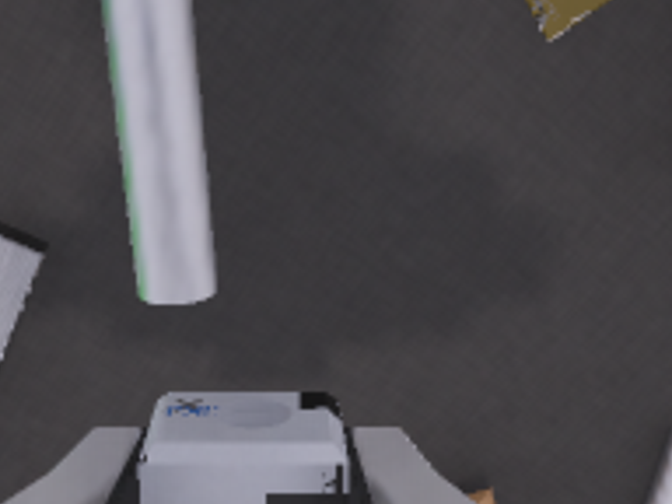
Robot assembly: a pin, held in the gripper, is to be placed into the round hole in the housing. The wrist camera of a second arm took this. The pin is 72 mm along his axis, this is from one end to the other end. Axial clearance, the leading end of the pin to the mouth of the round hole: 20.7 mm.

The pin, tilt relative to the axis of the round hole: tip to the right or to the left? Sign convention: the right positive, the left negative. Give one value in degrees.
4
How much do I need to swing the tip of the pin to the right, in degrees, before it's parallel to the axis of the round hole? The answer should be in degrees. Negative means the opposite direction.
-4
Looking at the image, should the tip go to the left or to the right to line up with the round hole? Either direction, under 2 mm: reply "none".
Right
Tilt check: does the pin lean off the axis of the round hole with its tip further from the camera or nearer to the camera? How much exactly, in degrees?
Further, 6°
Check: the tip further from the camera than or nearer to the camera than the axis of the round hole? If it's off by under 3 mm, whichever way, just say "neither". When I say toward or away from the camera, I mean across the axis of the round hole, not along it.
neither
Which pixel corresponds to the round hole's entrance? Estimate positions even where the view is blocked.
(253, 413)
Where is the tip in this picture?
(178, 290)
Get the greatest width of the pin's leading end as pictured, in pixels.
79 px
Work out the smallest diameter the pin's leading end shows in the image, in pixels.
27 px
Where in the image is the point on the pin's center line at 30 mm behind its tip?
(155, 81)
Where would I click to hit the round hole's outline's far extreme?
(252, 399)
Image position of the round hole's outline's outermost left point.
(214, 414)
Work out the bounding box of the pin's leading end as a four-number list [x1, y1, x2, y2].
[138, 277, 217, 305]
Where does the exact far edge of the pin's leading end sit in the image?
(179, 277)
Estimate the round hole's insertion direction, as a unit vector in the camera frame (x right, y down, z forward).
[0.00, 0.93, 0.37]
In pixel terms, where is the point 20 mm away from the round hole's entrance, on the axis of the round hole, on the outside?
(252, 290)
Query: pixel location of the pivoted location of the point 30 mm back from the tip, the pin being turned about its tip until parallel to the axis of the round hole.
(169, 78)
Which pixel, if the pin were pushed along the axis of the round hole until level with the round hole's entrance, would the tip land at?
(183, 419)
